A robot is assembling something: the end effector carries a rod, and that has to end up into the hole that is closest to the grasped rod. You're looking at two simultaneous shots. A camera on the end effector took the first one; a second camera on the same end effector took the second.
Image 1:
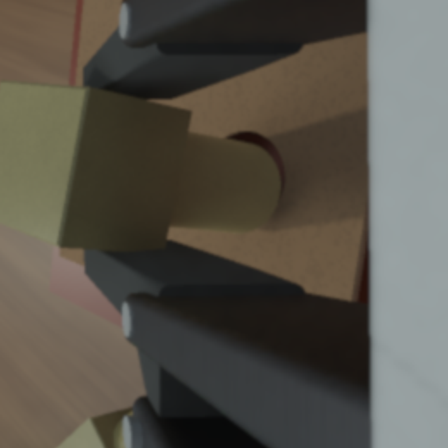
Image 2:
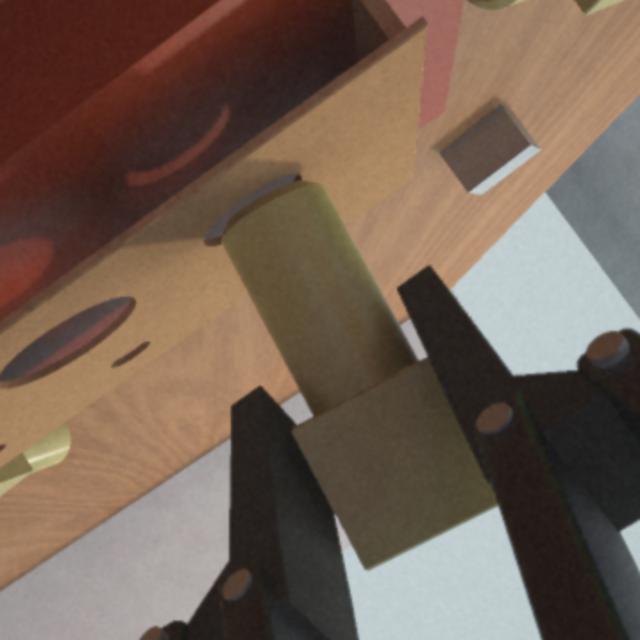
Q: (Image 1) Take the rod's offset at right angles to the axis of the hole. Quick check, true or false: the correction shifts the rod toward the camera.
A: False
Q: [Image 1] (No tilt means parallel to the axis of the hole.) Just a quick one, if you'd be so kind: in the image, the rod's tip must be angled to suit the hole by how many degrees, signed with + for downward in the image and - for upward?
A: -7°
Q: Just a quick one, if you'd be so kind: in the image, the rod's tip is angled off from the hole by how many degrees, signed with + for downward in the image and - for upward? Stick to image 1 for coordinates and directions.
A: +7°
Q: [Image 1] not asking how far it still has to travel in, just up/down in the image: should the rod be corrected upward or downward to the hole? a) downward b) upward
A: b
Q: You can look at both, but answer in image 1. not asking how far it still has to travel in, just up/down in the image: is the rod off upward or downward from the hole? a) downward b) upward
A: a
